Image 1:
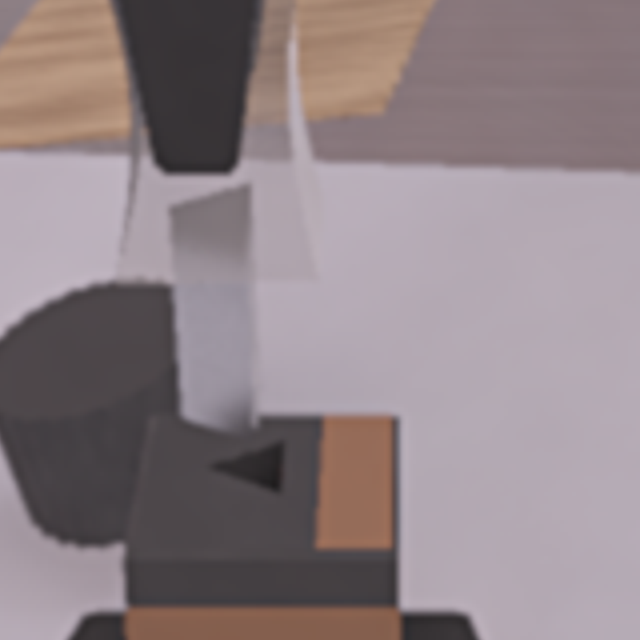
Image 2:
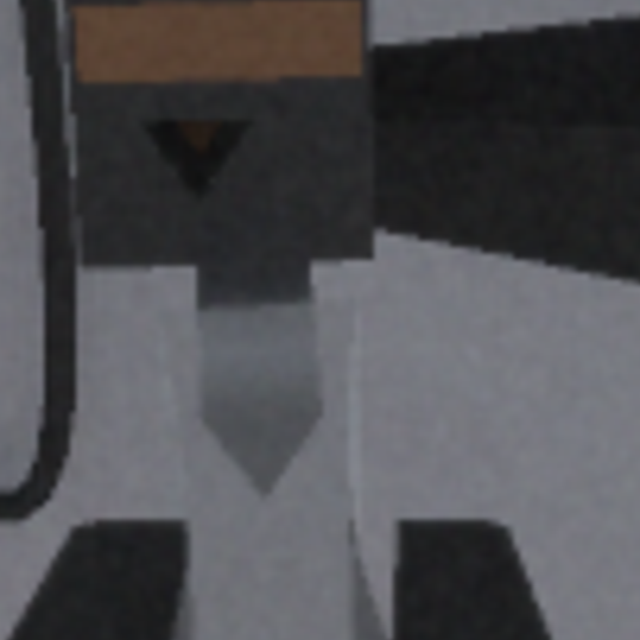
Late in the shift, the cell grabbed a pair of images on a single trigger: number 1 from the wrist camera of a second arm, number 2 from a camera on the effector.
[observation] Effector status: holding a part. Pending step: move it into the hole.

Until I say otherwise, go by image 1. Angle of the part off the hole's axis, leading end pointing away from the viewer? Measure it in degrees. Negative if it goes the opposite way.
+3
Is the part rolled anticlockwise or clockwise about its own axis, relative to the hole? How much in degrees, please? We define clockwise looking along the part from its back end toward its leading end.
0°
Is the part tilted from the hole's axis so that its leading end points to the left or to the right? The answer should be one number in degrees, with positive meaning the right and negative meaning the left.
+1
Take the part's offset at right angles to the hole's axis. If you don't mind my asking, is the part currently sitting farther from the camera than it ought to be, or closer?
closer
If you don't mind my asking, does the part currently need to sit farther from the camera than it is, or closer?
farther
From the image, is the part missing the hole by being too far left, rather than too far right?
Yes
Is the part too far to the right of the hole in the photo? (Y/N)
N
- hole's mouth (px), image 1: (256, 465)
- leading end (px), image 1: (233, 417)
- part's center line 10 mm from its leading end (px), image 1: (227, 309)
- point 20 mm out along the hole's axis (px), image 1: (249, 245)
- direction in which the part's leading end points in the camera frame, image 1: [0.01, 0.90, 0.43]
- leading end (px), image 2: (250, 233)
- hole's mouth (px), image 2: (196, 149)
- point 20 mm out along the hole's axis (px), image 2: (186, 357)
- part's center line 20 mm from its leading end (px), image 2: (264, 457)
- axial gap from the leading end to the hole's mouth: 6.8 mm
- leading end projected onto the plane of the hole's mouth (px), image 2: (251, 166)
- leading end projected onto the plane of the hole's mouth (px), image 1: (236, 491)
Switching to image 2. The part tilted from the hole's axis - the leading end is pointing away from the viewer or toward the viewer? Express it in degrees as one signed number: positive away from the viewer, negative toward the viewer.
0
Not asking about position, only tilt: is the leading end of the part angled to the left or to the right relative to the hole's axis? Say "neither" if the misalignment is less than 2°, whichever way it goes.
left
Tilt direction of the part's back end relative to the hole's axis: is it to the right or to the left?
right
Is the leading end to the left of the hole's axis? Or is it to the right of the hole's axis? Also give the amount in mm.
3.5 mm right
